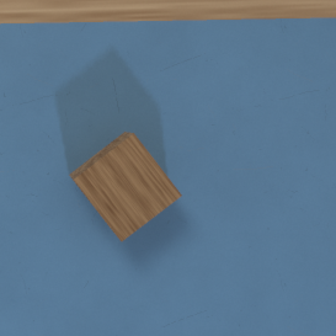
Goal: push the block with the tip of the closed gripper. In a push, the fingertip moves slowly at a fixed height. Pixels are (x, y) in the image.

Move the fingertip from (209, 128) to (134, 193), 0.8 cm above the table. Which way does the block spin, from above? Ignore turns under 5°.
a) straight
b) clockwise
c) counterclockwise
b
